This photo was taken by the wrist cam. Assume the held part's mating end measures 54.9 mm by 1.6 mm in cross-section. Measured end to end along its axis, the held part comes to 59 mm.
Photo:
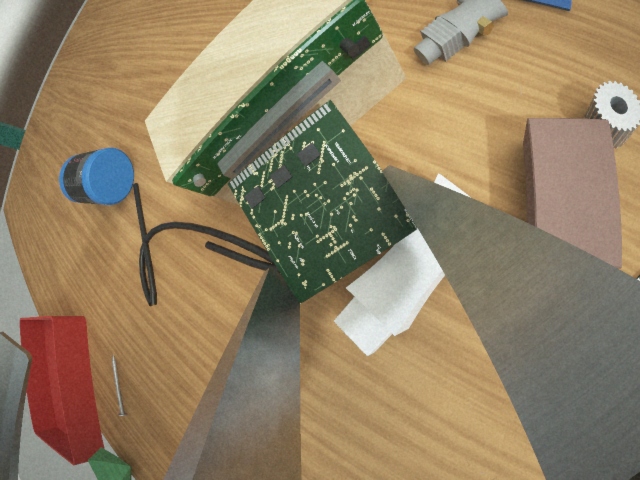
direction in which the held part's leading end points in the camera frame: [-0.53, -0.84, 0.12]
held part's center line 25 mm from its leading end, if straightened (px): (307,186)
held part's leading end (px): (276,142)
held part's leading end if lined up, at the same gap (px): (287,136)
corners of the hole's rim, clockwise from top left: (232,171), (329,78), (332,82), (236,173)
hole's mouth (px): (280,127)
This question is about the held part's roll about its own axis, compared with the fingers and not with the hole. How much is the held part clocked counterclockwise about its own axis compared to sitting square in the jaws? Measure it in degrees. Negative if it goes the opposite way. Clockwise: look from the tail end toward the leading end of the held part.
1
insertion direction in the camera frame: [-0.51, -0.78, 0.37]
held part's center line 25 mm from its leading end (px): (309,193)
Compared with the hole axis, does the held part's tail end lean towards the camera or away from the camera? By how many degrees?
15 deg away
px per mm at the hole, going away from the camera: 1.6
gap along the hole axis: 6 mm
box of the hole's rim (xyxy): [232, 78, 332, 173]
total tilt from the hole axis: 15 deg
